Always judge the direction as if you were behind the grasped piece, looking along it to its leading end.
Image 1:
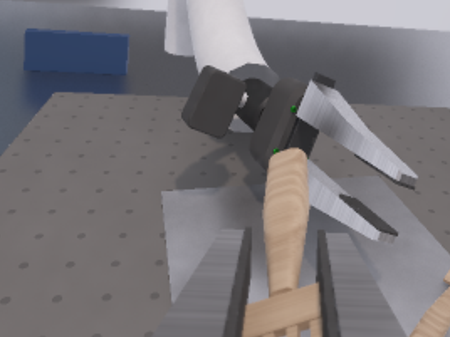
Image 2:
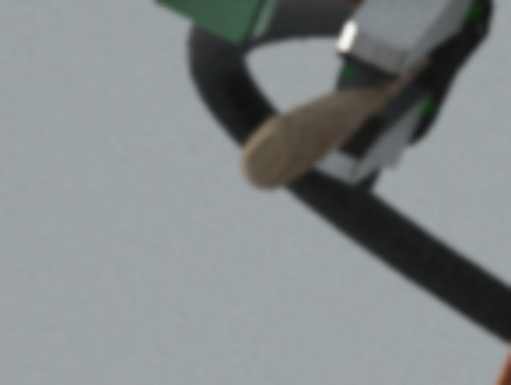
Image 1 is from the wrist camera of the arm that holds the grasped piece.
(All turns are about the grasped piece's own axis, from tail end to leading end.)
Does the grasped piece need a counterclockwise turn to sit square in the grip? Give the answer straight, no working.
no
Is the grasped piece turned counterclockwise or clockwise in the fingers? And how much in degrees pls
counterclockwise, 21°
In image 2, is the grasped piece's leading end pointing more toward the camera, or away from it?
toward
